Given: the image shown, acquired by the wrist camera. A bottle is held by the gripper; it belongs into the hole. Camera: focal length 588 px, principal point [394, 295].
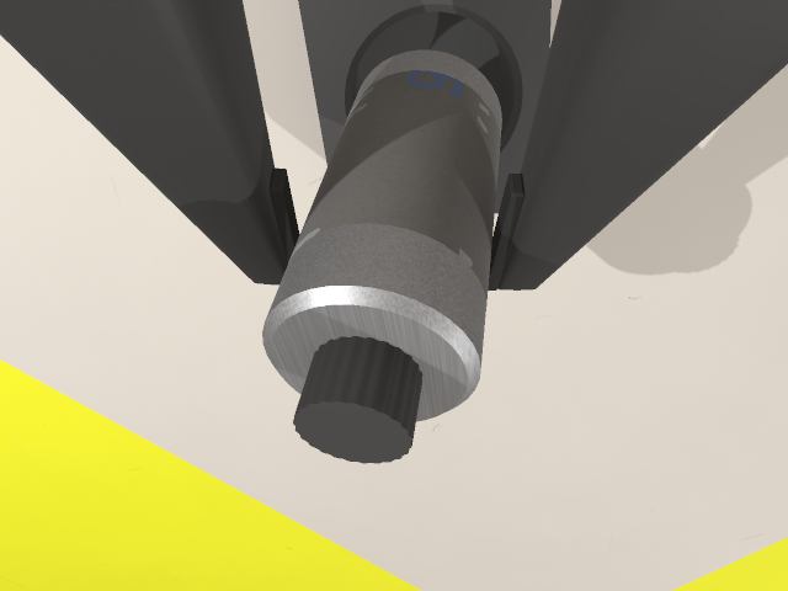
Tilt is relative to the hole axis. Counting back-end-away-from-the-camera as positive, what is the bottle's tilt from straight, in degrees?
13.3 degrees
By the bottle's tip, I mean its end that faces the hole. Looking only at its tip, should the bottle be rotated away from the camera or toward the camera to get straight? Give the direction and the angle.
Away from the camera, 13.3°
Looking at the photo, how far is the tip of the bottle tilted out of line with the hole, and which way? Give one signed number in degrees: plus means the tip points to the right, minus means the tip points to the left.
11.3°
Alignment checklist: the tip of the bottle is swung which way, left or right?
right
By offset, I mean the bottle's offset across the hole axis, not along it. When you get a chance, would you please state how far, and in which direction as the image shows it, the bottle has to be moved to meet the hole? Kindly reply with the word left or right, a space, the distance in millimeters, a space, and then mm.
right 1.9 mm
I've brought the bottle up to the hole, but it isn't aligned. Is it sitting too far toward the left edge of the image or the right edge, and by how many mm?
The left edge, 1.9 mm
